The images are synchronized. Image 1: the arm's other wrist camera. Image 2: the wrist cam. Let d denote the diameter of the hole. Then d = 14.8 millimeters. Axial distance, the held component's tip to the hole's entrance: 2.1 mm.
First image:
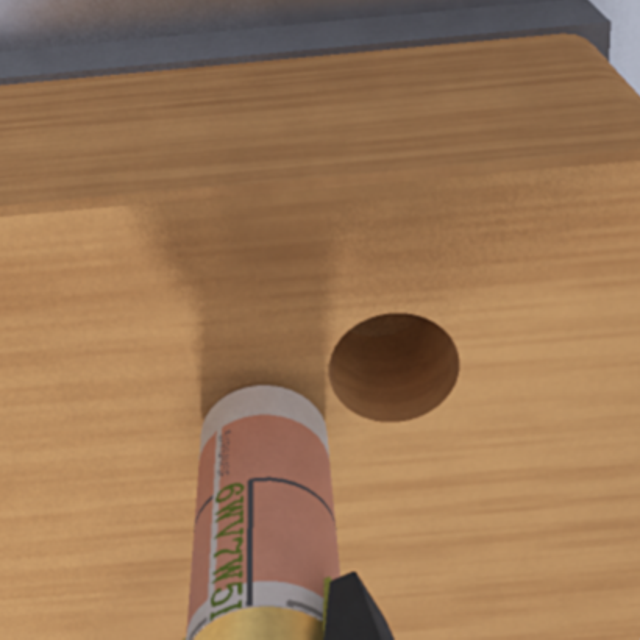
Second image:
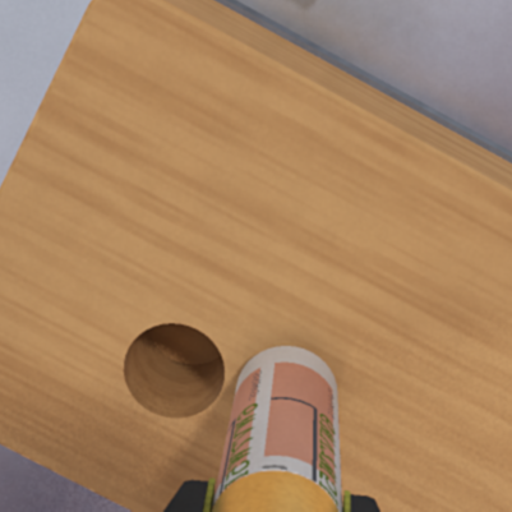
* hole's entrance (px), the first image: [394, 369]
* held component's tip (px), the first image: [264, 435]
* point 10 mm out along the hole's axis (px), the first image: [404, 423]
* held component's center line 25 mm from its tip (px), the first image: [265, 602]
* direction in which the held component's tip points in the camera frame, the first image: [-0.01, -0.44, 0.90]
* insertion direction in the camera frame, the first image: [-0.01, -0.44, 0.90]
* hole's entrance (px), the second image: [174, 371]
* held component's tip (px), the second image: [286, 392]
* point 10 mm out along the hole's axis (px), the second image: [162, 403]
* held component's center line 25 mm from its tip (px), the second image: [279, 491]
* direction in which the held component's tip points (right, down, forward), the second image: [0.05, -0.21, 0.98]
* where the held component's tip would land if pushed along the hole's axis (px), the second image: [287, 385]
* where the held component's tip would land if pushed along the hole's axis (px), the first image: [263, 424]
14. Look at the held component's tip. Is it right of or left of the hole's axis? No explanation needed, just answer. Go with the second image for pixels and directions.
right
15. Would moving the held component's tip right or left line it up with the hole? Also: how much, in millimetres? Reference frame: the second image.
left, 16.4 mm
